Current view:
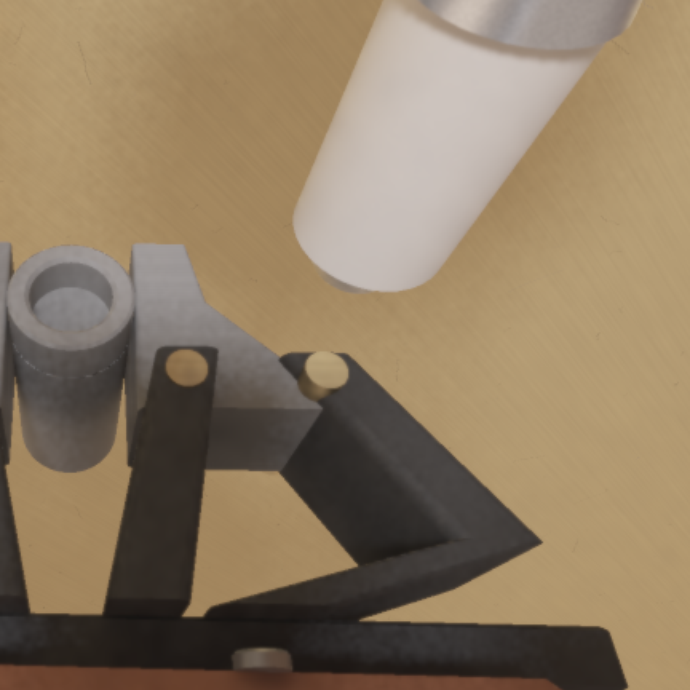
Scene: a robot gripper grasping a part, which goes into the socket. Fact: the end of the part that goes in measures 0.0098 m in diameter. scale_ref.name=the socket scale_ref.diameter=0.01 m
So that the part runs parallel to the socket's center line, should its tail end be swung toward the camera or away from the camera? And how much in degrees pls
Toward, 1.4°

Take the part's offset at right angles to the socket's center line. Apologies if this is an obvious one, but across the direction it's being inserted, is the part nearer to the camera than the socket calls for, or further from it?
further

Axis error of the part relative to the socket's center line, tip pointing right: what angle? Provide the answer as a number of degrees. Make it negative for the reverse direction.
-1.4

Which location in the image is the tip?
(350,262)

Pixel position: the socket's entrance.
(70,293)

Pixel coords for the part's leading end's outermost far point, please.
(354,234)

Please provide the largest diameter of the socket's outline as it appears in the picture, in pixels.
84 px

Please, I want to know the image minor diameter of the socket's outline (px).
69 px

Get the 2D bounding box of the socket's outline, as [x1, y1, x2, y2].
[28, 259, 113, 329]

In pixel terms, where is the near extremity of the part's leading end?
(346,292)

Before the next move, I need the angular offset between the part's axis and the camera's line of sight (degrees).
43.5°

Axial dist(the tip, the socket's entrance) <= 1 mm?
Yes

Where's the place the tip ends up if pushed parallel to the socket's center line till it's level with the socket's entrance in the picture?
(348,265)
